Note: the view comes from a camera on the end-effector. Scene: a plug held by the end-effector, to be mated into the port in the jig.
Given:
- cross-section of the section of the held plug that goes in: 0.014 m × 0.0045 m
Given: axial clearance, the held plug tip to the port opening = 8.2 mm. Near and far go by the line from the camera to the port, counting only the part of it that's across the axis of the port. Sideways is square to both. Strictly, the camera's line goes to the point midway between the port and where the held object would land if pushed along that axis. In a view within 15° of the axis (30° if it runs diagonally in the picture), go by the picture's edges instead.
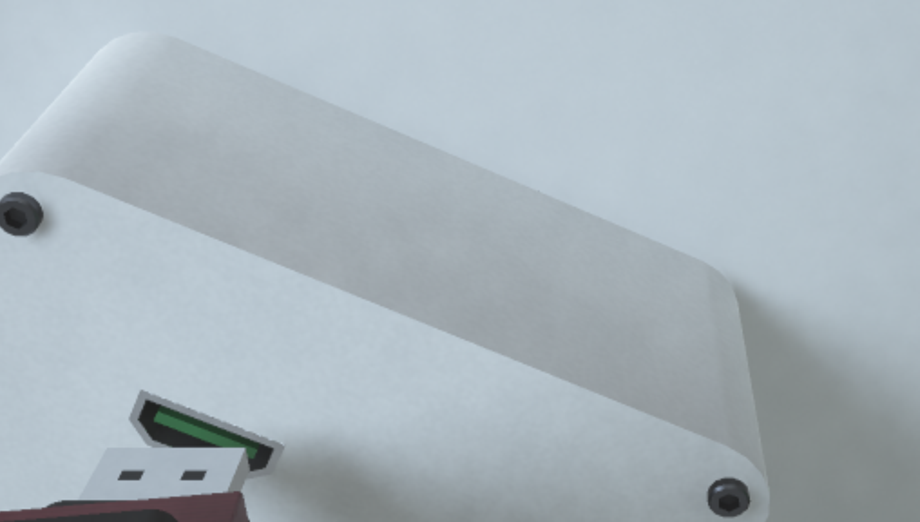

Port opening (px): (203, 440)
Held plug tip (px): (180, 464)
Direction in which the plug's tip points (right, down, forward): [0.08, -0.42, 0.90]
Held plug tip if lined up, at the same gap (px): (181, 492)
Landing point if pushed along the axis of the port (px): (203, 412)
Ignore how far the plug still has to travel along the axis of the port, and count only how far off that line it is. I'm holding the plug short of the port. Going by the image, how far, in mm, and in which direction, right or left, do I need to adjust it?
1 mm, right
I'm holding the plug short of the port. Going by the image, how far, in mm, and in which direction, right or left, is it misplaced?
1 mm, left
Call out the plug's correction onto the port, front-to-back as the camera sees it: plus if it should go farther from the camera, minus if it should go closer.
+3 mm
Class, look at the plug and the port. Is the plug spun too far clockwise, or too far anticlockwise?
anticlockwise
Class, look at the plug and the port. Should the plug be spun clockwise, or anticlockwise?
clockwise
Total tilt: 2 degrees
